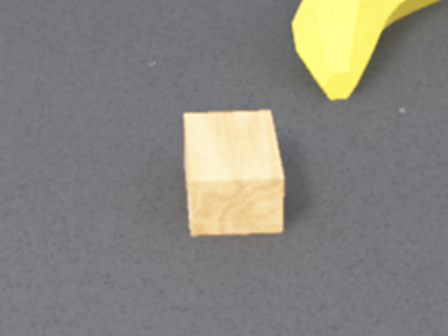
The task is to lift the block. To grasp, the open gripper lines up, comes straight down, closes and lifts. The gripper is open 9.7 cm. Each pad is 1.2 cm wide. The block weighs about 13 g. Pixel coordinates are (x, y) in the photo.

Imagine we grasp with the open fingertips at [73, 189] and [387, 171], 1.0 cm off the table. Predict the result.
It's held firmly, and lifts cleanly.
